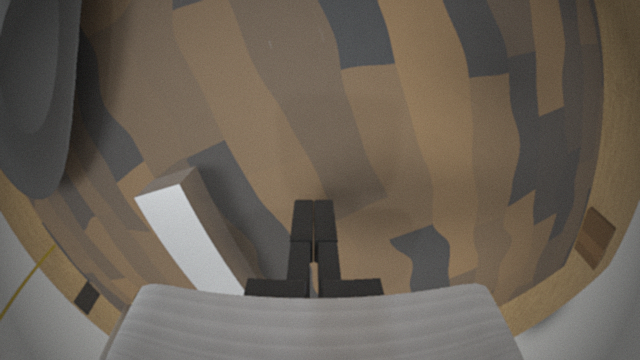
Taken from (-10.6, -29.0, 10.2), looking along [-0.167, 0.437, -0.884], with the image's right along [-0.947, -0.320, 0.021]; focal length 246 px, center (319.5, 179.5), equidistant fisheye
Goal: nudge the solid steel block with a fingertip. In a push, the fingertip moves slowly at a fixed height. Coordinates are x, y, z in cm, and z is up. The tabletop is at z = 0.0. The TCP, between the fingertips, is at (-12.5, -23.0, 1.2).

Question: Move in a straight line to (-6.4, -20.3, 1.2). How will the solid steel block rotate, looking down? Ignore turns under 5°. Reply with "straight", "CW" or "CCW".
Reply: CCW
